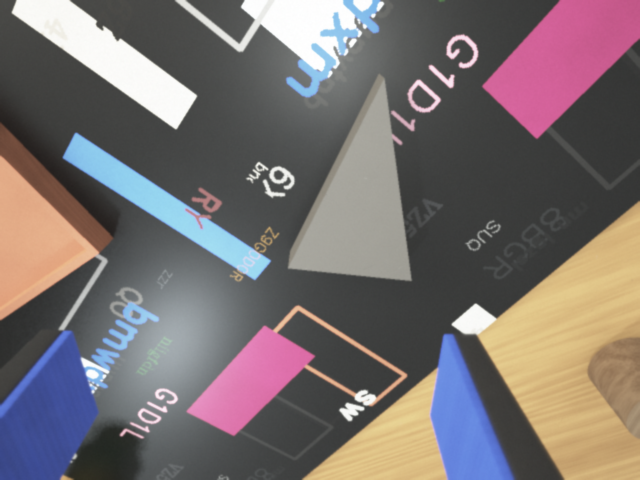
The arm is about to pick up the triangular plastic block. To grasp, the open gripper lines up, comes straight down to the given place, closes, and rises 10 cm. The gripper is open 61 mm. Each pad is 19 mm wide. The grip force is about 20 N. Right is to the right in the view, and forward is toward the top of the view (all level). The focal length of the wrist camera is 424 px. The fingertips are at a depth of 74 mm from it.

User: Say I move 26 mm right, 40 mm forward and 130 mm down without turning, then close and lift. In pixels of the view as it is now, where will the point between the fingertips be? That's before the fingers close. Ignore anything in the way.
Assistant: (360, 63)

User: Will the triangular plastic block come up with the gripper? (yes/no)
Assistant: yes

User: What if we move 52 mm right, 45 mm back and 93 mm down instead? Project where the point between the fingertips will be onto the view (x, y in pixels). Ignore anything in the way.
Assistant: (420, 290)

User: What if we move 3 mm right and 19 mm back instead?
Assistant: (281, 446)

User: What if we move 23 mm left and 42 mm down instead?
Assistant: (196, 256)

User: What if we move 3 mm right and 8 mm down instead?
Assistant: (282, 343)

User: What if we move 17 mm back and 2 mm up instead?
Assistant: (265, 447)

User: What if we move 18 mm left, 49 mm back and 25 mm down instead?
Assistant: (217, 441)

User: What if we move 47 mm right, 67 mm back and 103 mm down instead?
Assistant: (400, 319)
